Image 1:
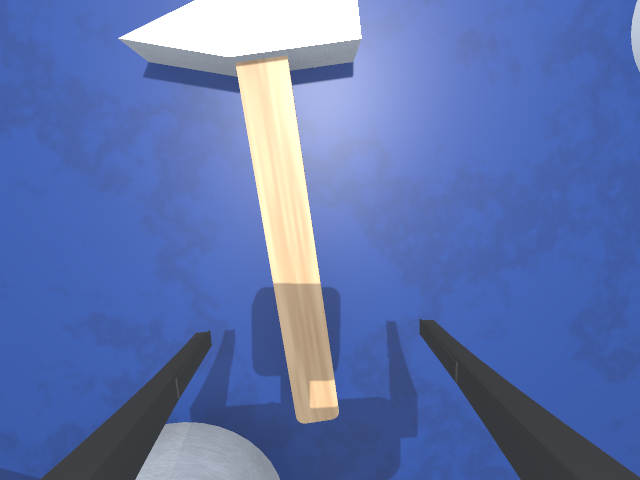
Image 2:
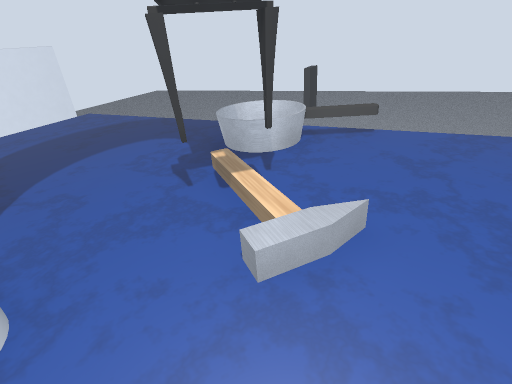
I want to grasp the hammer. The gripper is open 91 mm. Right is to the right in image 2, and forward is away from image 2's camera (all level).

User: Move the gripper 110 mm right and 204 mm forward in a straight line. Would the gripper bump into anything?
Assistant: No
